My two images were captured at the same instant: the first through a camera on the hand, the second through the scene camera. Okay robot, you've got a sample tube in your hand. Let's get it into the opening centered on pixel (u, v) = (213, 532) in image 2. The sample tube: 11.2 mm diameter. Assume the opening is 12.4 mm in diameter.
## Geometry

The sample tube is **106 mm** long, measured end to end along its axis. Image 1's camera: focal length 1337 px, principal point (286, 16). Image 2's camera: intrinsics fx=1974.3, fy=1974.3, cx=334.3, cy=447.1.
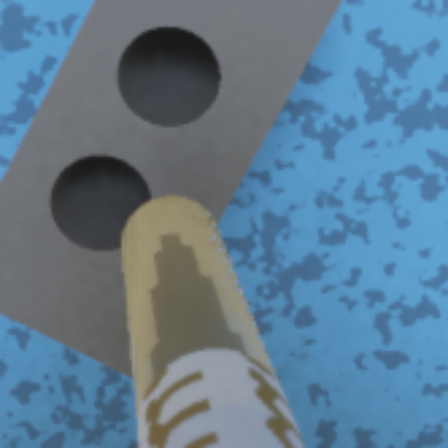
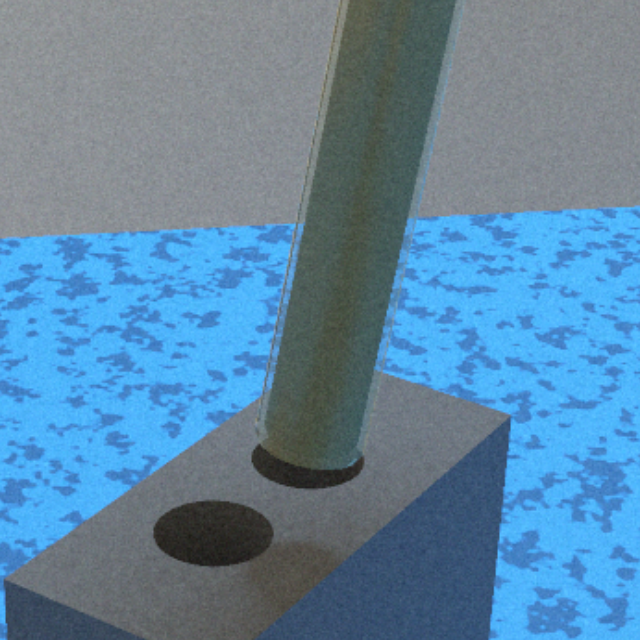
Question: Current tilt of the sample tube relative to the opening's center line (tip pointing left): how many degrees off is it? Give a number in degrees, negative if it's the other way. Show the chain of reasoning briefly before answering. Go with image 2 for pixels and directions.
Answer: Tip at (308, 446)
30 mm back along its center line: (368, 159)
If it were straight, that would be at (319, 166)
The difference has a component of 50.0 px right
At about 10.78 px/mm, that's 50.0 / 10.78 = 4.6 mm
Its back end leans asin(4.6 / 30) = 9° that way, so its tip points left
So: 9
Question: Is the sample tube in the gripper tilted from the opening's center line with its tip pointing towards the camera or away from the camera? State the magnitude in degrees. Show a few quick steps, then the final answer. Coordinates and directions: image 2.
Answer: If it were straight, the sample tube would be seen about 59° from end-on
It's seen about 66° from end-on
Its back end leans 66 - 59 = 7° away from the camera, so its tip points towards the camera
So: 7 deg towards
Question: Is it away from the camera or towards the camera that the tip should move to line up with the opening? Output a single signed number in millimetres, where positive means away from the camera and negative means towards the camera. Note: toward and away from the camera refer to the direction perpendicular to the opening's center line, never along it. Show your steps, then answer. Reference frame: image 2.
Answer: Image 2: tip at (308, 446), opening at (213, 532)
Image 1: tip at (170, 242), opening at (101, 203)
Let g be the gap along the axis, d the offset away from image 2's camera, and s the offset to the right in image 2
s ≈ 9.3 mm
In image 2 it looks 8.6 mm out along the axis: 0.84 g + 0.55 d - 0.02 s = 8.6
In image 1 it looks 1.3 mm out along the axis: 0.37 g - 0.83 d - 0.41 s = 1.3
Solving: g = 11.2 mm, d = -1.2 mm
So: 1.2
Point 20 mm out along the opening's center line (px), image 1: (75, 268)
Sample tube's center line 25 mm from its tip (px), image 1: (186, 308)
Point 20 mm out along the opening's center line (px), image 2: (215, 361)
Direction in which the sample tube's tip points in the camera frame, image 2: [-0.19, 0.90, 0.40]
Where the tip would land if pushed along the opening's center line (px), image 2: (304, 541)
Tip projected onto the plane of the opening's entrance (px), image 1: (178, 207)
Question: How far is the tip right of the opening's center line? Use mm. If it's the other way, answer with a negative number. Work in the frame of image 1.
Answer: 9.1
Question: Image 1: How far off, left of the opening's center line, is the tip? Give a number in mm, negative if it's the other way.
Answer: -9.1
